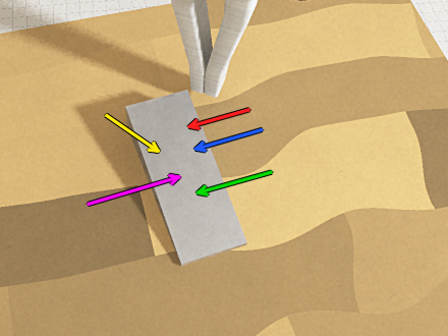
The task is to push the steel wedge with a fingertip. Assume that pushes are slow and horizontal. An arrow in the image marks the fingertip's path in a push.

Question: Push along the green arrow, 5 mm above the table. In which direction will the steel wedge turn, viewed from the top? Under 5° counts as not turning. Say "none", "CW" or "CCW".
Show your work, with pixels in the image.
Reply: The push goes from (271, 172) to (198, 192).
In the image, it goes mostly left.
The center of mass is at (177, 159).
The push's line passes below the center of mass.
Pushing left, below the center of mass, turns it clockwise.
Answer: CW
